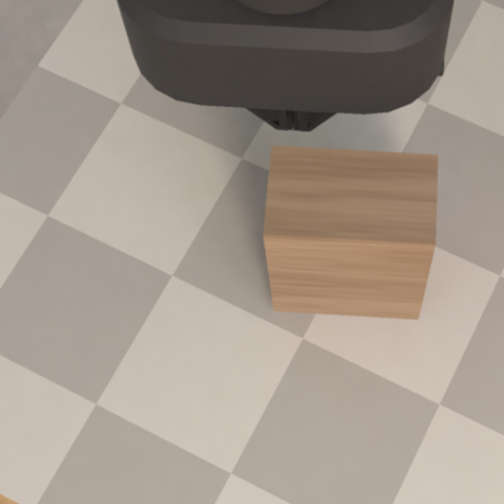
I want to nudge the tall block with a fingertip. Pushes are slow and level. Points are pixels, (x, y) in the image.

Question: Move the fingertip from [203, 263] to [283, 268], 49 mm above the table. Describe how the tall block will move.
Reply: It slides, and turns counterclockwise by about 20° (seen from above).
